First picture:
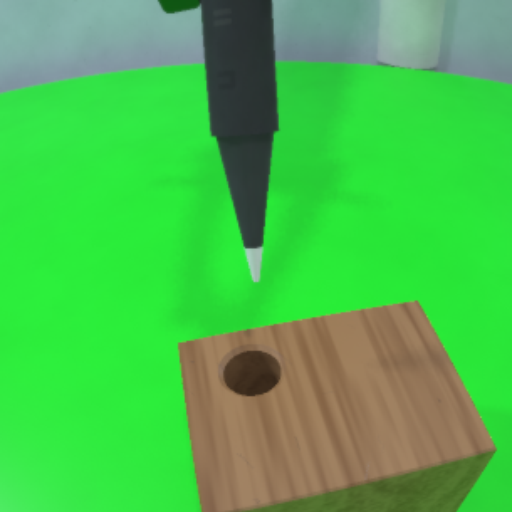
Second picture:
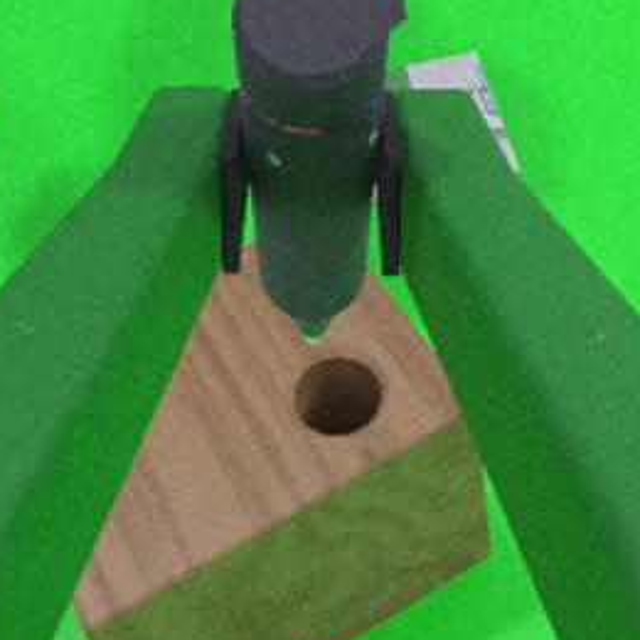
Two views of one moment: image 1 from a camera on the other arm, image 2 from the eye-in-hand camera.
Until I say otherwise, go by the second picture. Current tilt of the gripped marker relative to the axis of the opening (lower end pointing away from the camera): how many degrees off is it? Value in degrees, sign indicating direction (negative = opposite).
20
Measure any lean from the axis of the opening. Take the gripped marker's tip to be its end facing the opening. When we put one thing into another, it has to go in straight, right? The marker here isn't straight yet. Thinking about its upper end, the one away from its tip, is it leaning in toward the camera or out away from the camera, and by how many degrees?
In toward the camera, 20 degrees.
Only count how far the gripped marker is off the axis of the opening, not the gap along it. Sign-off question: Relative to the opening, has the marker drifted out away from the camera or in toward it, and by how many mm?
In toward the camera, 6.7 mm
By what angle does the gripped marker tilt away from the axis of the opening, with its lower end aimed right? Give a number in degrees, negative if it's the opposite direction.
-4
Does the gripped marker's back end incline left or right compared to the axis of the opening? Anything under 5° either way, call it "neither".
neither
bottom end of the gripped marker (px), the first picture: [256, 281]
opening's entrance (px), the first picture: [251, 369]
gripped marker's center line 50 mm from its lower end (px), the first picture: [240, 67]
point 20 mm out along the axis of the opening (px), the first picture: [245, 316]
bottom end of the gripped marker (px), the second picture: [312, 340]
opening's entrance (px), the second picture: [336, 391]
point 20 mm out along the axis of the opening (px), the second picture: [321, 323]
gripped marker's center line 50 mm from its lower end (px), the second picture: [312, 228]
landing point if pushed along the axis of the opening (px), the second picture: [332, 427]
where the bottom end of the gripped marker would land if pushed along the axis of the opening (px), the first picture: [262, 350]
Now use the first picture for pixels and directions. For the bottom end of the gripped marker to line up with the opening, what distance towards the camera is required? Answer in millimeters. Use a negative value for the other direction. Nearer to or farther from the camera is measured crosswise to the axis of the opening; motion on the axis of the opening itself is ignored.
6.1
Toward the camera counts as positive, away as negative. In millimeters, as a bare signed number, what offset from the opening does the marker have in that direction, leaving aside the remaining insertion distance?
-6.1
